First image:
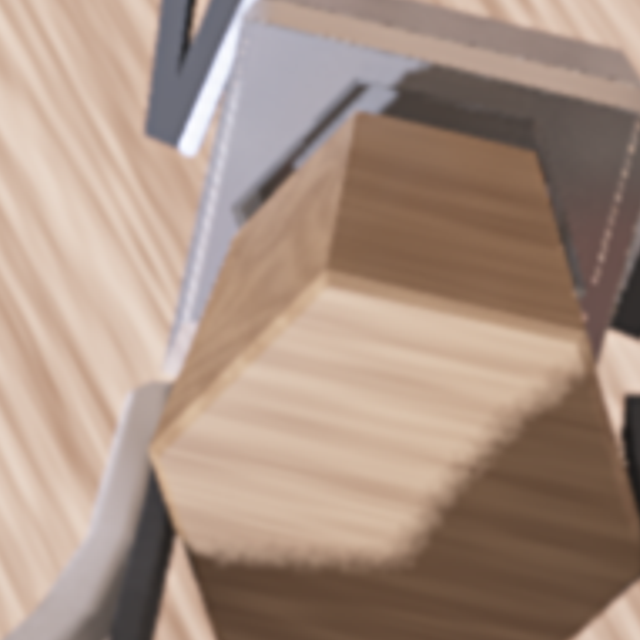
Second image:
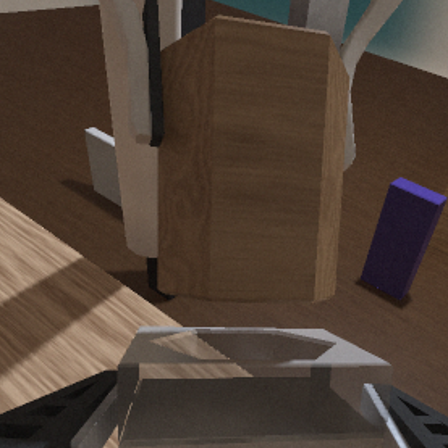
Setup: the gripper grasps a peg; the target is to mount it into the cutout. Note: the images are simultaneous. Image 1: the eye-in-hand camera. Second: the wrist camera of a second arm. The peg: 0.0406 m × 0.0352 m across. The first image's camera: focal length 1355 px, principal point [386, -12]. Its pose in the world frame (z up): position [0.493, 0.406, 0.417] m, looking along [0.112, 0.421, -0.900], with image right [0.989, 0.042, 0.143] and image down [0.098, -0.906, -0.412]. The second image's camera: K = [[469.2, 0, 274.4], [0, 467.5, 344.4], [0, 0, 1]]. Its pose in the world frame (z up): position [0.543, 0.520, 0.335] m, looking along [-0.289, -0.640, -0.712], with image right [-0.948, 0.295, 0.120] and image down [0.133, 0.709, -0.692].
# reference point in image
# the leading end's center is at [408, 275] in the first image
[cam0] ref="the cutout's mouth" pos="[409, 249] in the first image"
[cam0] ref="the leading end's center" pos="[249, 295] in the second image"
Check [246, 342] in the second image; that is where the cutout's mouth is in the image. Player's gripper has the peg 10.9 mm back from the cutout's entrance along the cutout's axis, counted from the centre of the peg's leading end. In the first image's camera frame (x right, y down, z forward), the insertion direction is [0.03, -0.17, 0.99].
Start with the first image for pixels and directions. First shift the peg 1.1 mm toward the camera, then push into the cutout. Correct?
No. That move goes the wrong way. Move the peg 1.1 mm away from the camera. Then push it straight in.
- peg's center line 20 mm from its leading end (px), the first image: [406, 351]
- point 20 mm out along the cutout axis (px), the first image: [407, 316]
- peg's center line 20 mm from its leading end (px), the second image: [252, 205]
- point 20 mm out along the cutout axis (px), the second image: [249, 255]
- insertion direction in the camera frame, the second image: [-0.05, 0.98, 0.18]
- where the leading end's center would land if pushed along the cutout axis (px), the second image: [247, 342]
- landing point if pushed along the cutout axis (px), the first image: [409, 241]
